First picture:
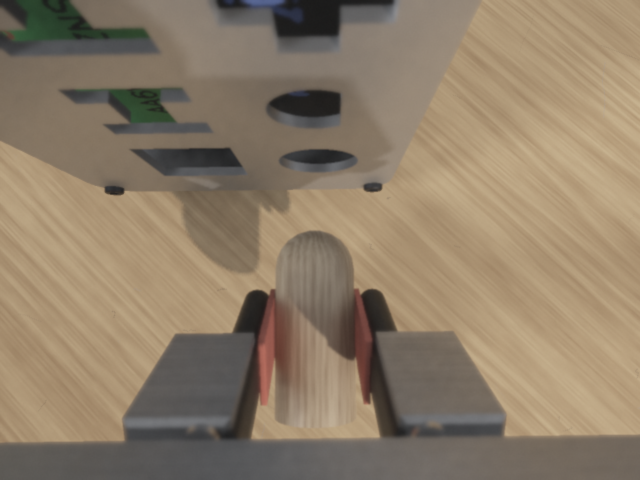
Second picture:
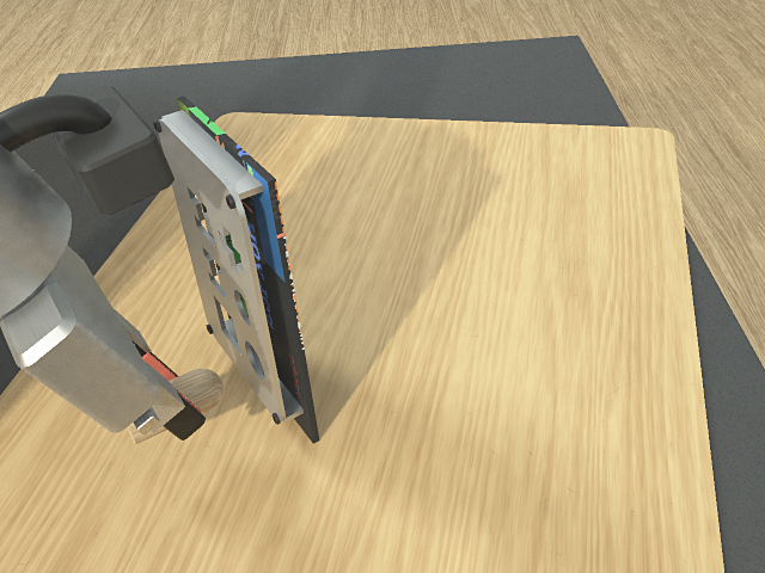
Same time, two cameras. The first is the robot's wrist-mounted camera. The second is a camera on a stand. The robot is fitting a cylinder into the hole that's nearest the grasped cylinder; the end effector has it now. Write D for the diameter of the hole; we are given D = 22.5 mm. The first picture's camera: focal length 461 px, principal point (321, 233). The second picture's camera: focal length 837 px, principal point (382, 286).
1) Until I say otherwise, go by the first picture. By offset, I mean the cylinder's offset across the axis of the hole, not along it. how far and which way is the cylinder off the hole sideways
1.2 mm left

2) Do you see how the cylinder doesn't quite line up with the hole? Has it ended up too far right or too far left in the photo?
It's ended up too far left.

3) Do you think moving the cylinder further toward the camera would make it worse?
No

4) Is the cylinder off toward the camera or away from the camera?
away from the camera
